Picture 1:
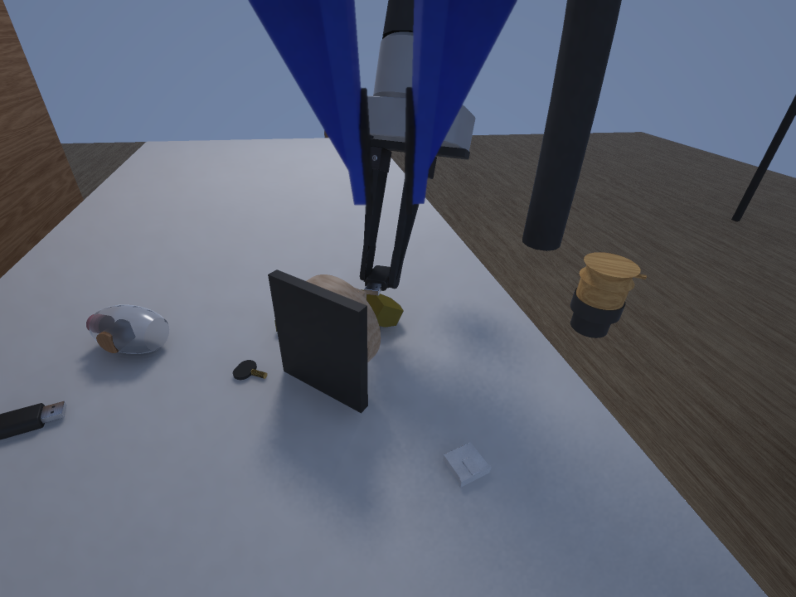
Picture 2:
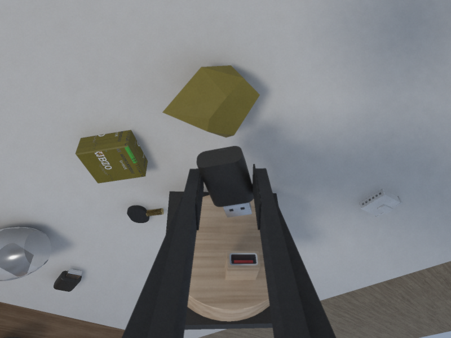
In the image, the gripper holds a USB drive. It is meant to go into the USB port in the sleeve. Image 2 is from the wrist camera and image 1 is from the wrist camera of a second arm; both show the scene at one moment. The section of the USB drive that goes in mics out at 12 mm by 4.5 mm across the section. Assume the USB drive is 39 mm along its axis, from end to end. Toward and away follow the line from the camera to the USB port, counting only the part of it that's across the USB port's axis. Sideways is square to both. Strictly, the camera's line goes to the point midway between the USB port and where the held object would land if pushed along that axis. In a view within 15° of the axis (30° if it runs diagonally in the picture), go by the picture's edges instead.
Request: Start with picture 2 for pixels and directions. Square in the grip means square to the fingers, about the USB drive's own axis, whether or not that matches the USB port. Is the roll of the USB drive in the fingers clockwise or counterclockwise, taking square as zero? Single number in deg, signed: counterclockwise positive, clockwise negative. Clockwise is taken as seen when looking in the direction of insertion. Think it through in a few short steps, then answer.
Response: Across its leading end, its midline runs from (227, 214) to (251, 210)
Square in the fingers, that would run from (227, 213) to (251, 210)
So it's rolled about 1° counterclockwise
Answer: 1

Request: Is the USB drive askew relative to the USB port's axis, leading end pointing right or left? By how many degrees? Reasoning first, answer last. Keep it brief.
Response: Leading end at (239, 212)
30 mm back along its center line: (224, 171)
If it were straight, that would be at (247, 171)
The difference has a component of 22.8 px left
At about 2.44 px/mm, that's 22.8 / 2.44 = 9.3 mm
Its back end leans asin(9.3 / 30) = 18° that way, so its leading end points right
Answer: right, 18°

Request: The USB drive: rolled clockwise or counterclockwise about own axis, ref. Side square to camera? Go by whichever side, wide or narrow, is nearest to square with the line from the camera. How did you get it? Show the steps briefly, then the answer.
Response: Across its leading end, its midline runs from (227, 214) to (251, 210)
Square to the camera, that would run from (227, 216) to (251, 207)
So it's rolled about 14° clockwise
Answer: clockwise

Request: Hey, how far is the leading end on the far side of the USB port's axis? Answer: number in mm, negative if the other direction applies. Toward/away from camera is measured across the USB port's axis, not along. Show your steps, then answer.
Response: Picture 2: leading end at (239, 212), USB port at (243, 259)
Picture 1: leading end at (371, 292), USB port at (357, 293)
Let g be the gap along the axis, d the offset away from picture 2's camera, and s the offset to the right in picture 2
s ≈ -7.3 mm
In picture 2 it looks 20.2 mm out along the axis: 0.46 g + 0.89 d + 0.04 s = 20.2
In picture 1 it looks 9.4 mm out along the axis: 0.75 g - 0.34 d + 0.57 s = 9.4
Solving: g = 23.1 mm, d = 11.1 mm
Answer: 11.1

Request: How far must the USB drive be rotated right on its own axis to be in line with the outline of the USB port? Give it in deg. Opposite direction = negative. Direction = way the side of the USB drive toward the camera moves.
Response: 2
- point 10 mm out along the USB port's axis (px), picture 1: (365, 287)
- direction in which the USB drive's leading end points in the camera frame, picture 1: [-0.24, 0.50, -0.83]
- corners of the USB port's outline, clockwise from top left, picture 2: (230, 254), (255, 254), (256, 263), (231, 263)
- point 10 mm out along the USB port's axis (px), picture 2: (246, 249)
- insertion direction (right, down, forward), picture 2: [-0.09, 0.65, 0.75]
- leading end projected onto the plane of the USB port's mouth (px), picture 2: (234, 236)
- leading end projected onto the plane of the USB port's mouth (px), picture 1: (353, 306)

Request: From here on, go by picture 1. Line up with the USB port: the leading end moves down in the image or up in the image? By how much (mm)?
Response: up, 5.6 mm

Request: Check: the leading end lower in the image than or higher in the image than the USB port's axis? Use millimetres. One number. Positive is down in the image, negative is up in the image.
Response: 5.6
